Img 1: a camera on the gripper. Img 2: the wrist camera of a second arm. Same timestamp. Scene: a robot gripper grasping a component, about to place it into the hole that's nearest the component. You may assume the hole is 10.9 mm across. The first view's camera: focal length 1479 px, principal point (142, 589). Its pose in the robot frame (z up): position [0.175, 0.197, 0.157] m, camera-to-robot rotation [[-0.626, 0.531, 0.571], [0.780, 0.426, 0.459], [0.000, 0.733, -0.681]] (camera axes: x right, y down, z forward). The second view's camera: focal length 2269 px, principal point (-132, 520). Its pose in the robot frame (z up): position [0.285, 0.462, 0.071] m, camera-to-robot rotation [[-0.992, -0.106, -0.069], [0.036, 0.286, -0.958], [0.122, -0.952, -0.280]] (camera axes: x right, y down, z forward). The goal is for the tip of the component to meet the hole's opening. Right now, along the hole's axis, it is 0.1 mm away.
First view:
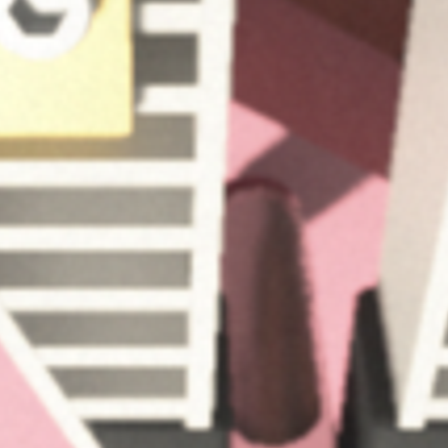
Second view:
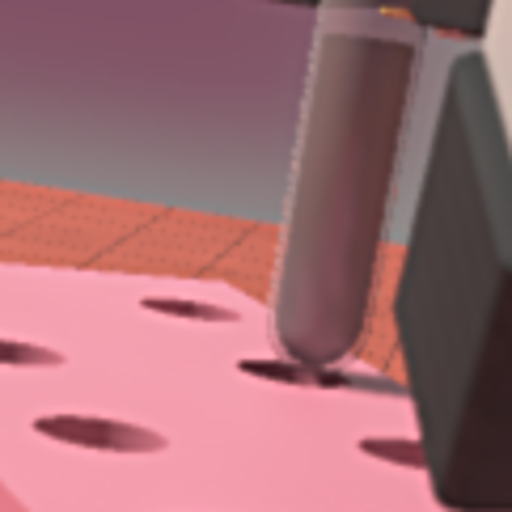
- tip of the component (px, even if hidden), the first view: (255, 211)
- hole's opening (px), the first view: (247, 223)
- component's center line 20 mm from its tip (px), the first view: (267, 334)
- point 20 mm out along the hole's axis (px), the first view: (258, 346)
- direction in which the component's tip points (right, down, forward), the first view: [0.00, -0.73, 0.68]
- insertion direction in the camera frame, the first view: [0.00, -0.73, 0.68]
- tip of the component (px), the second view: (309, 373)
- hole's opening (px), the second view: (293, 373)
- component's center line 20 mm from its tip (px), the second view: (347, 159)
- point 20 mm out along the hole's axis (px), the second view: (331, 159)
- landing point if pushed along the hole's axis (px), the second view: (308, 374)
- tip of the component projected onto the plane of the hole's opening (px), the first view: (255, 210)
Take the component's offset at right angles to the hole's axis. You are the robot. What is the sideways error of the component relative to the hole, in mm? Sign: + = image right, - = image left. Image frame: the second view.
+1.4 mm
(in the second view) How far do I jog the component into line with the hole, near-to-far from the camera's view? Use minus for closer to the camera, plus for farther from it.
-0.8 mm
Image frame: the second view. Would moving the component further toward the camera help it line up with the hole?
Yes
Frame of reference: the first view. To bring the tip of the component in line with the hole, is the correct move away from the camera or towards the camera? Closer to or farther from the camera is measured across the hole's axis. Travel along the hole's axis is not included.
away
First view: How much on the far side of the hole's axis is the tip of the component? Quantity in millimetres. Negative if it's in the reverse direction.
-1.4
